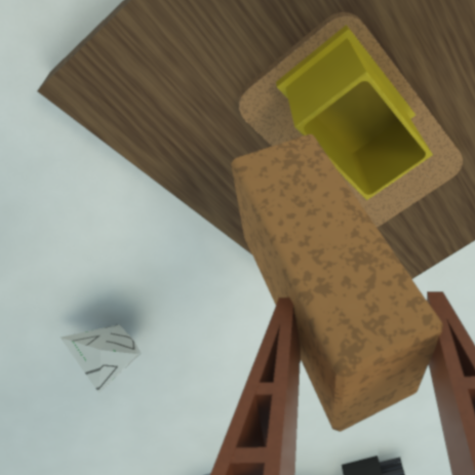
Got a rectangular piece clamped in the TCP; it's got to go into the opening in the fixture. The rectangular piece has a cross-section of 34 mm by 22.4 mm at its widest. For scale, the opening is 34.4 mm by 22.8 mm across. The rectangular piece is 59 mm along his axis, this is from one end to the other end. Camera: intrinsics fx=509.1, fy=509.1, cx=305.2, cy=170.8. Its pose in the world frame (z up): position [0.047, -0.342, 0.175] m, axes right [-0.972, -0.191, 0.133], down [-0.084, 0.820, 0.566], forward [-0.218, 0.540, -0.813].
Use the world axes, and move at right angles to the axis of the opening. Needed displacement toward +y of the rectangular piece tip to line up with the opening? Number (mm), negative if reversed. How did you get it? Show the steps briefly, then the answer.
Move to the right ≈ 28.4 mm, along [-0.90, -0.43, 0.00]
Move away from the viewer ≈ 2.7 mm, along [-0.43, 0.90, 0.00]
y: 28.4 × -0.43 + 2.7 × 0.9 = -9.8 mm
Final answer: -9.8
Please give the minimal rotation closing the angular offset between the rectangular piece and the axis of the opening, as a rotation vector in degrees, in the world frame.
[8, 19, 0]
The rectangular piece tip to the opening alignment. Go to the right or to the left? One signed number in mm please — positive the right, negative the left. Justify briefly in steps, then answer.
Leading end at (275, 187), opening at (366, 142)
Gap along the axis ≈ 12.8 mm
Pushed straight in, it lands at (272, 161)
Its miss has a component of 96.7 px to the left
Scale that way ≈ 3.4 px/mm
Offset = 96.7 / 3.4 = 28.4 mm
Final answer: +28.4
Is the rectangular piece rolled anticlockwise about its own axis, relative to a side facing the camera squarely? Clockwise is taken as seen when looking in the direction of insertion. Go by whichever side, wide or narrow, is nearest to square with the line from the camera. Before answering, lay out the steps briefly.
Across its leading end, its midline runs from (241, 199) to (309, 175)
Square to the camera, that would run from (243, 205) to (307, 169)
So it's rolled about 15° clockwise
Final answer: No
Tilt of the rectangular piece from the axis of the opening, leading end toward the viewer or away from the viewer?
Toward
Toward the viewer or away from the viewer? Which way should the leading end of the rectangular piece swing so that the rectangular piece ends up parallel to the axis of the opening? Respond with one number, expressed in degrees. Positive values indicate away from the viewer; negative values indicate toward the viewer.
+15
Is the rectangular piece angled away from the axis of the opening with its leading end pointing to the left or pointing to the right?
Left
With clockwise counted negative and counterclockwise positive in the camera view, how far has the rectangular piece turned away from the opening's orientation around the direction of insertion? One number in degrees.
-34°
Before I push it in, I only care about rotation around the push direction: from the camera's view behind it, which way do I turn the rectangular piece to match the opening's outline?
Counterclockwise
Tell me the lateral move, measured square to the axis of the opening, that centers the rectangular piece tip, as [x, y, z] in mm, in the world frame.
[-26.8, -9.8, 0.0]
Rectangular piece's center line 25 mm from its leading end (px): (314, 258)
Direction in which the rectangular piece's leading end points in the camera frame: [-0.42, -0.66, 0.62]
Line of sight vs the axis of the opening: 35 deg
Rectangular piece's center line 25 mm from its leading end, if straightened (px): (284, 251)
